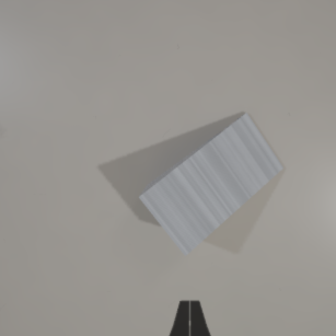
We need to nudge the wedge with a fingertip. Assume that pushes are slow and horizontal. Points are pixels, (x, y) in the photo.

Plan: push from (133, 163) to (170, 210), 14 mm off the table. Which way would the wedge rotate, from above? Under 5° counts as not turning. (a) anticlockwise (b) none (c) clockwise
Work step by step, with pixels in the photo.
In the photo, it goes mostly down.
The center of mass is at (201, 189).
The push's line passes left of the center of mass.
Pushing down, left of the center of mass, turns it counterclockwise.
Answer: a
